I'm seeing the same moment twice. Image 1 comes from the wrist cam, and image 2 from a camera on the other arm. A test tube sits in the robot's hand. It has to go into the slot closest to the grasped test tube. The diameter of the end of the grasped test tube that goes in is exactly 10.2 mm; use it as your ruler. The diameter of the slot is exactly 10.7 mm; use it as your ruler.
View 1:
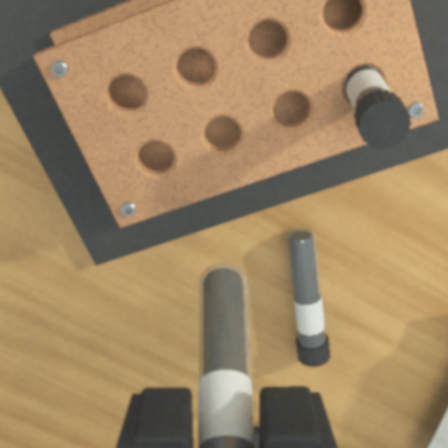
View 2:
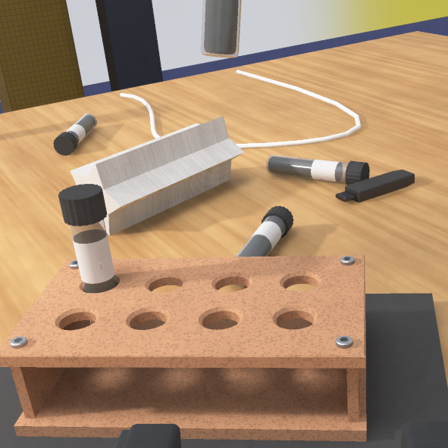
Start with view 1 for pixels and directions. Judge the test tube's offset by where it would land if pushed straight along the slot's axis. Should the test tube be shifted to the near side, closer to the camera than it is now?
Yes
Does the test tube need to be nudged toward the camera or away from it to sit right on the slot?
Toward it
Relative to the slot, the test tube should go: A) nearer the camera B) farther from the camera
A
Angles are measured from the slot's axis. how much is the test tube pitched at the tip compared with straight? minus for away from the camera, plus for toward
+18°
